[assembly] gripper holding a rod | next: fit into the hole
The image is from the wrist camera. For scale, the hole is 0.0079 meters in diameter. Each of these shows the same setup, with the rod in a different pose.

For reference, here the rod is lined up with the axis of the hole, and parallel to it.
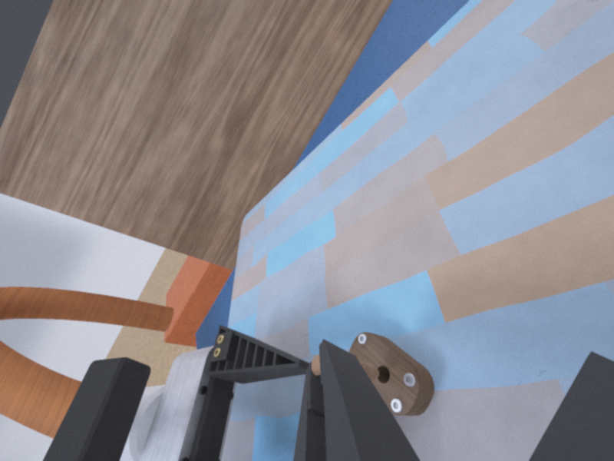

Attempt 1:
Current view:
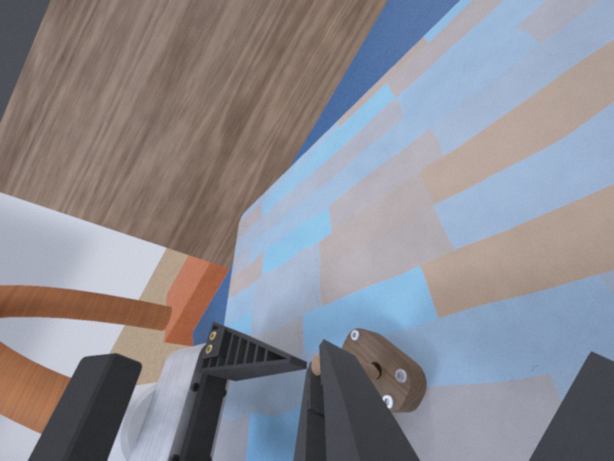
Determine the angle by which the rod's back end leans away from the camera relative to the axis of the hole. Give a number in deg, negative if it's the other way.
0
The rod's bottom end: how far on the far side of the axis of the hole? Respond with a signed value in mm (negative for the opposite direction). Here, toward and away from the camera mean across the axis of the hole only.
-0.9
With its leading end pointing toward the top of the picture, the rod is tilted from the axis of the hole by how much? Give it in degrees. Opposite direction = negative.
0
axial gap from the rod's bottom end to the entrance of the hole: 0.2 mm

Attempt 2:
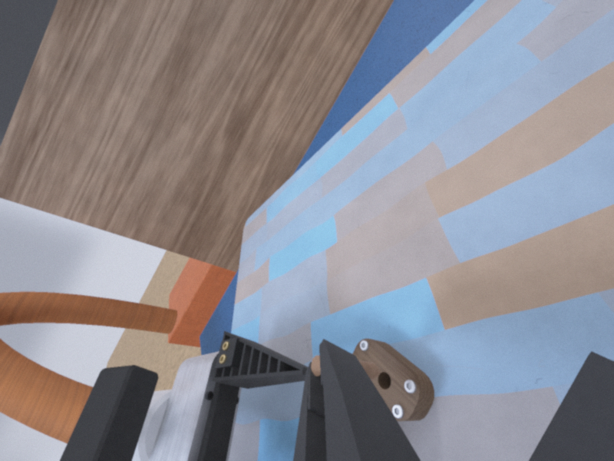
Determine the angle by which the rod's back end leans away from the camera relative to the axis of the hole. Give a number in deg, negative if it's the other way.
1
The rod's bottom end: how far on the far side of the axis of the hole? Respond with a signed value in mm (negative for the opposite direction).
-3.7
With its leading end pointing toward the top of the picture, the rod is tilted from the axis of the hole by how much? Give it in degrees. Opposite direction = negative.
1
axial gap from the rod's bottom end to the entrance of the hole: 10.8 mm

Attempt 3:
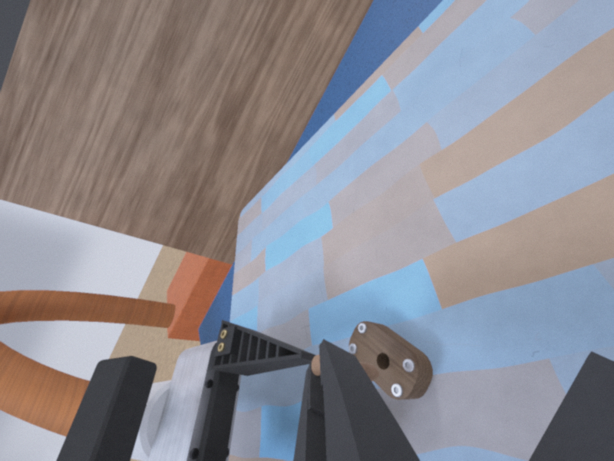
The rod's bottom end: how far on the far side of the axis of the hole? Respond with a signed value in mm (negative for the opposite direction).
-0.9
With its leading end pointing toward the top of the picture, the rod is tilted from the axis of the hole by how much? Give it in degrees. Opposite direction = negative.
-3
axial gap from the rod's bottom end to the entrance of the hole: 7.5 mm

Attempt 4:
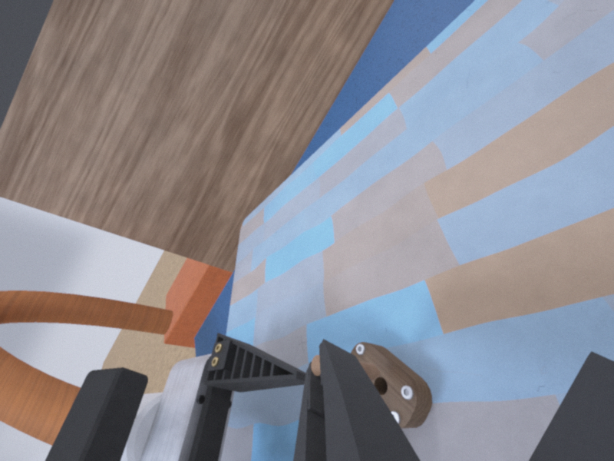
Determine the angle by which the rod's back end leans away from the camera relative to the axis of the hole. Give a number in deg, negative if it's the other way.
1
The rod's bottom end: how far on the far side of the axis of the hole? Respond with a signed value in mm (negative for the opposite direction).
-2.4
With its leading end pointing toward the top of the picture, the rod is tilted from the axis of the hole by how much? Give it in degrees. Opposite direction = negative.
0
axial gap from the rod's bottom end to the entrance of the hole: 6.4 mm

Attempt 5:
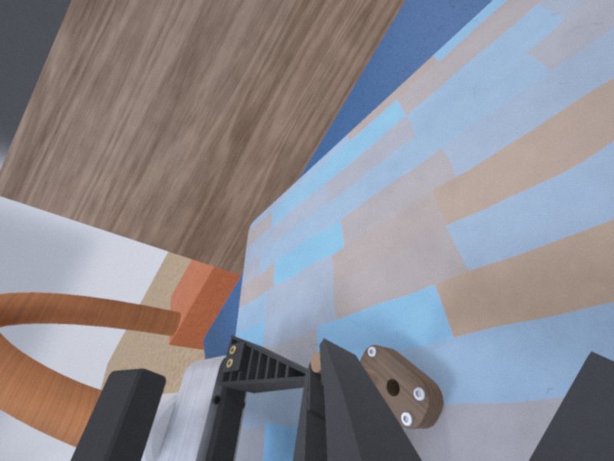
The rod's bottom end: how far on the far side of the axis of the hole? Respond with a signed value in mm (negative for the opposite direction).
-1.4
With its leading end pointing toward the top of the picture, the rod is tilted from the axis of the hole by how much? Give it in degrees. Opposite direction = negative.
-6
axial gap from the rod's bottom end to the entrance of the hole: 16.0 mm

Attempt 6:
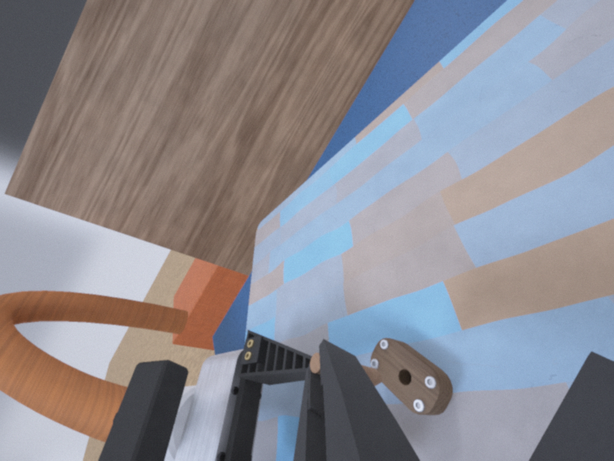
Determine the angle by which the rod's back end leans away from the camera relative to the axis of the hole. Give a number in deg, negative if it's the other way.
4
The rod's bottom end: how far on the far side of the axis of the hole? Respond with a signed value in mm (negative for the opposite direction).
-4.1
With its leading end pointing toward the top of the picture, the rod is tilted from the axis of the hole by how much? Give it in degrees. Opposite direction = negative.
-4
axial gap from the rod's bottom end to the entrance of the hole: 28.0 mm

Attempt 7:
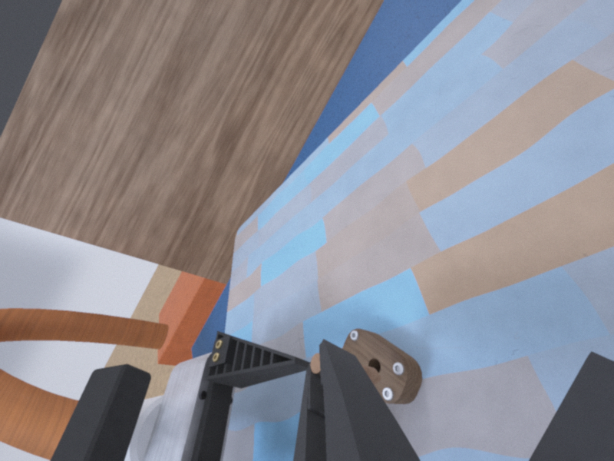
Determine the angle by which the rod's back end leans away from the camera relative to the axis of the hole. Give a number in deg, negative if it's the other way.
3
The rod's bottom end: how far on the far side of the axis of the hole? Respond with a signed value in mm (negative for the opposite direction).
-8.8
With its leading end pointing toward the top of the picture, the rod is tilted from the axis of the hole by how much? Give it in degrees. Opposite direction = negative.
-4
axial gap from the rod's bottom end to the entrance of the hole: 9.0 mm
